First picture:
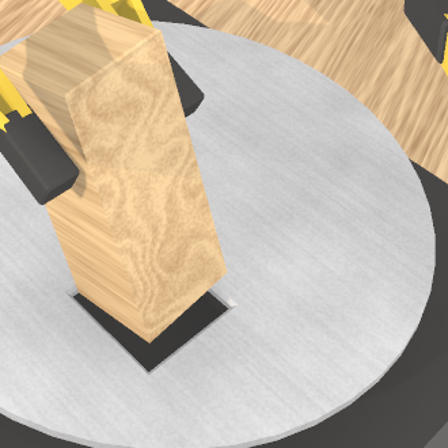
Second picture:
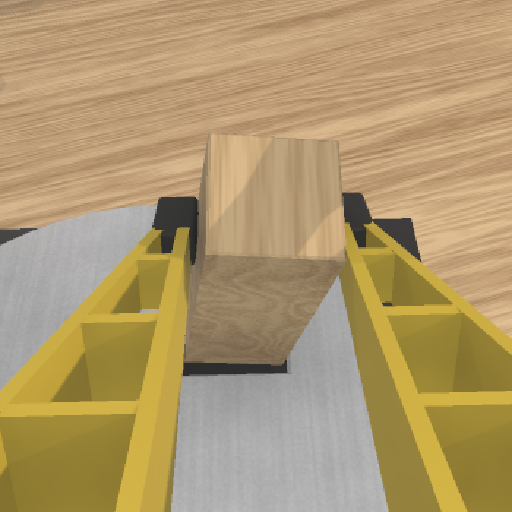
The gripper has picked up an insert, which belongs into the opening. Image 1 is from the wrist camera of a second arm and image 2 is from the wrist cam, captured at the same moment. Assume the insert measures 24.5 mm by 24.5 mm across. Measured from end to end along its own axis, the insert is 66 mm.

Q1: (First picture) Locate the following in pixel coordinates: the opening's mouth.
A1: (150, 298)

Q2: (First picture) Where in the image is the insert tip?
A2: (152, 284)

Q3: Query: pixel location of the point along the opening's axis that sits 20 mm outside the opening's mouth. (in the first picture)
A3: (157, 241)

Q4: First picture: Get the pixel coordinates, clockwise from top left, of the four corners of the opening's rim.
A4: (70, 292), (152, 235), (232, 304), (149, 369)

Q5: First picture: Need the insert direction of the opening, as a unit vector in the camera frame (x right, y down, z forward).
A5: [-0.03, 0.79, 0.61]

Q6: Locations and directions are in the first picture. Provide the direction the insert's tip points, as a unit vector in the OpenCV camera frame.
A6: [0.26, 0.83, 0.49]

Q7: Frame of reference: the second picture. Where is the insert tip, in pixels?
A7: (233, 317)

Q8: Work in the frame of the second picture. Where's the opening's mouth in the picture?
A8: (234, 328)

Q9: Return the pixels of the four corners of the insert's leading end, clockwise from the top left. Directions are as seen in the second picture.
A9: (189, 272), (278, 276), (280, 363), (186, 360)

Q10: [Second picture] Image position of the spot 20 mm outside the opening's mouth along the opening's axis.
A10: (232, 280)

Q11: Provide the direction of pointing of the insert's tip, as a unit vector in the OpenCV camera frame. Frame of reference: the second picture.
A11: [-0.12, 0.43, 0.89]

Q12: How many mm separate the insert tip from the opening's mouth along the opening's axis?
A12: 5 mm

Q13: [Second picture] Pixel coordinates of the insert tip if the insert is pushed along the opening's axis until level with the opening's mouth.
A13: (234, 328)

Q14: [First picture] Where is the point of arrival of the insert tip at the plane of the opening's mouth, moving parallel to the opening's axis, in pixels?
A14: (150, 298)

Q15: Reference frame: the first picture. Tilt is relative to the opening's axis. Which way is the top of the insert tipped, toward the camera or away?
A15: away

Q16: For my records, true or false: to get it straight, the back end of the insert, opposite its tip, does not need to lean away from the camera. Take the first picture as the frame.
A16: True

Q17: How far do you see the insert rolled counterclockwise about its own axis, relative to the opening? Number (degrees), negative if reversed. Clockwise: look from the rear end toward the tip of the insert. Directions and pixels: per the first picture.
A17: 0.0

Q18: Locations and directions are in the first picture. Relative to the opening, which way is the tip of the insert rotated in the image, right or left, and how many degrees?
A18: Right, 17.8 degrees

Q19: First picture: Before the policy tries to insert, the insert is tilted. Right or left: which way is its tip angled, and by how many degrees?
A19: Right, 17.8 degrees

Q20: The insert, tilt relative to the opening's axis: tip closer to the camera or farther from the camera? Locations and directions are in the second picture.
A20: farther

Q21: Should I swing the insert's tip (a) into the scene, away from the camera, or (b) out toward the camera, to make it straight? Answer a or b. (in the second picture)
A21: b

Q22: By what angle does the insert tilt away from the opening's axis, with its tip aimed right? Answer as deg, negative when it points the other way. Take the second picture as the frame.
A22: -7.5
